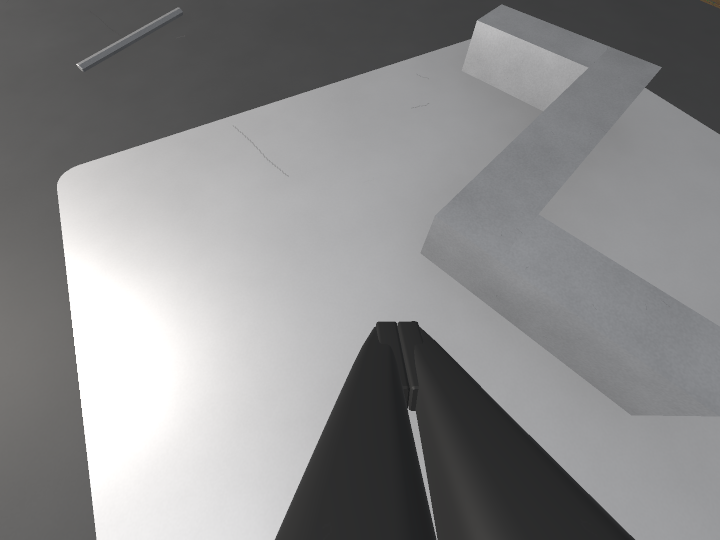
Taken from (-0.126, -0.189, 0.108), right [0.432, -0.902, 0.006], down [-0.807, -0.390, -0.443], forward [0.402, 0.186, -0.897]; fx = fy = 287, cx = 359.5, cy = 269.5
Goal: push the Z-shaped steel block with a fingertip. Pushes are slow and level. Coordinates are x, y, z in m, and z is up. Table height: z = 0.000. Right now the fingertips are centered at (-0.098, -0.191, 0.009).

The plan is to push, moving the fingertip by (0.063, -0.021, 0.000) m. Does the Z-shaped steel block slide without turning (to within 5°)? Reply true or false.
true
